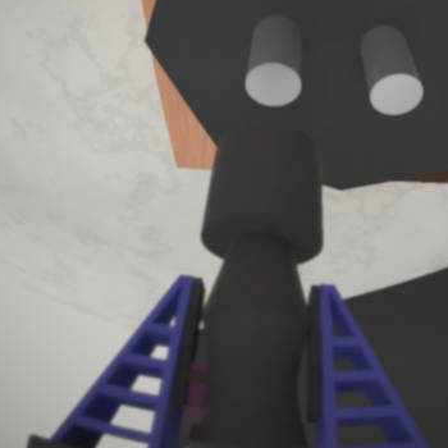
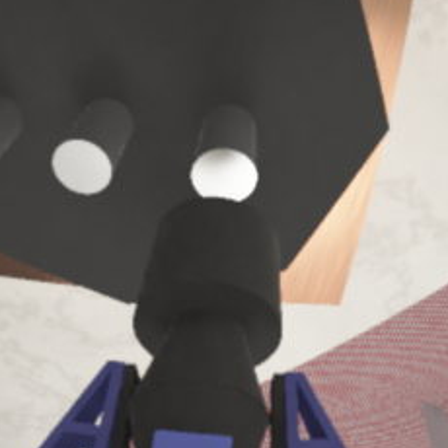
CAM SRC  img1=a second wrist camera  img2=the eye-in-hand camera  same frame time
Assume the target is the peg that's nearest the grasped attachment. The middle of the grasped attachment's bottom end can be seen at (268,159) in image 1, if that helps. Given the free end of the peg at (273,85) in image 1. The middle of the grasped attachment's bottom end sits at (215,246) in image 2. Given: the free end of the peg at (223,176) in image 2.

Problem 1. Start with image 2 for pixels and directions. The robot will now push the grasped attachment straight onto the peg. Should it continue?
Yes. It's lined up and straight, so guide it straight on.
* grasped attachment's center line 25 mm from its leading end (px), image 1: (261,246)
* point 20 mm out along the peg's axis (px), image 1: (269,132)
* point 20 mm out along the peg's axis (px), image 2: (219,222)
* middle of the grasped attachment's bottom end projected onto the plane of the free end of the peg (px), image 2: (222,176)
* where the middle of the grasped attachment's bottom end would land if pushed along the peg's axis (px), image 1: (274,86)
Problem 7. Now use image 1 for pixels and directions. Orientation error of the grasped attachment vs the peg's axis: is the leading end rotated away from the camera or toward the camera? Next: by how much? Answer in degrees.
0°
